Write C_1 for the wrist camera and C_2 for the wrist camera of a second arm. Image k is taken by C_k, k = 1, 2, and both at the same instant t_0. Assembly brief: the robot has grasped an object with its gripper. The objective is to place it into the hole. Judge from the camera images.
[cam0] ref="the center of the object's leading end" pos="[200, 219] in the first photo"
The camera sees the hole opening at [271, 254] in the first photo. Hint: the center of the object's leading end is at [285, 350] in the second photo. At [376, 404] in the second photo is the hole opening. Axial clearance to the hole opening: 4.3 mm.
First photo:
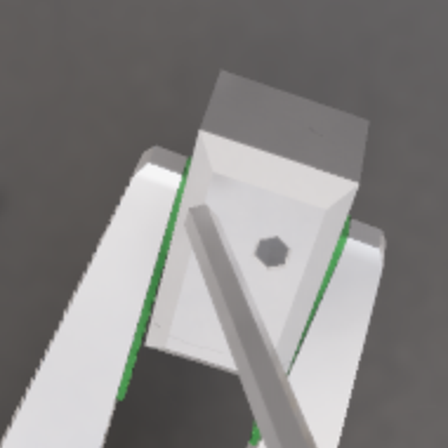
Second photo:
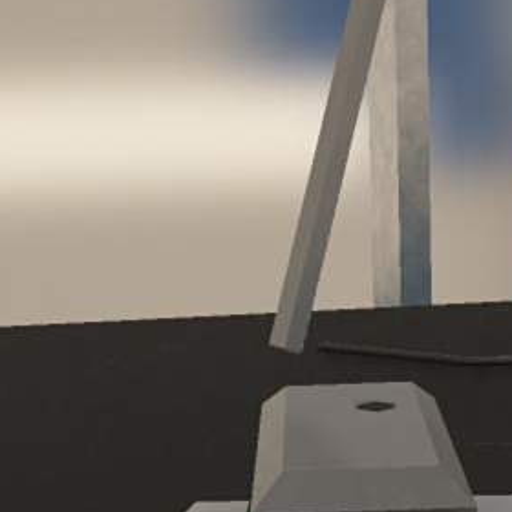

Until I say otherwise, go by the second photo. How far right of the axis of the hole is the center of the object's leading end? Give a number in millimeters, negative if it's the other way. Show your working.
Tip at [285, 350], hole at [376, 404]
Gap along the axis ≈ 4.3 mm
Pushed straight in, it lands at [286, 395]
Its miss has a component of 88.7 px left
Scale that way ≈ 11.01 px/mm
Offset = 88.7 / 11.01 = 8.1 mm
=> -8.1
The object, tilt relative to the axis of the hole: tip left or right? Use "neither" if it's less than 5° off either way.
left
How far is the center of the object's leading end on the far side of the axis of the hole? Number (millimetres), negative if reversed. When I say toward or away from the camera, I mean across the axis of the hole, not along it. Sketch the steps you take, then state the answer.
The second photo: tip at [285, 350], hole at [376, 404]
The first photo: tip at [200, 219], hole at [271, 254]
Let g be the gap along the axis, d the offset away from the second photo's camera, and s the offset to the right in the second photo
s ≈ -8.1 mm
In the second photo it looks 5.1 mm out along the axis: 0.95 g + 0.3 d + 0.01 s = 5.1
In the first photo it looks -1.5 mm out along the axis: 0.53 g - 0.84 d + 0.08 s = -1.5
Solving: g = 4.3 mm, d = 3.7 mm
=> +3.7
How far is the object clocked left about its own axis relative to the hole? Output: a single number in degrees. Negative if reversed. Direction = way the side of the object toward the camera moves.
+4
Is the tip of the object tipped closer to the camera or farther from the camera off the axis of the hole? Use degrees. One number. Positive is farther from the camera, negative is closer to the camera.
-14
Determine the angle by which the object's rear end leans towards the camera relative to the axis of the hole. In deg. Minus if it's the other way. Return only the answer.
-14
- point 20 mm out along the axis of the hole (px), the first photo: [244, 370]
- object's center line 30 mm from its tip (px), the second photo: [360, 32]
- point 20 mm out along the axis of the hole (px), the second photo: [370, 179]
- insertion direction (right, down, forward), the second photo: [0.03, 0.97, 0.23]
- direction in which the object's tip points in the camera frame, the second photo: [-0.23, 0.97, -0.01]
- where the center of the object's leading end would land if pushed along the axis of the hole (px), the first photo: [207, 197]
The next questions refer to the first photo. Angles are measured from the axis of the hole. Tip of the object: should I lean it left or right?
Right.
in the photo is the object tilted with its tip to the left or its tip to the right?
left
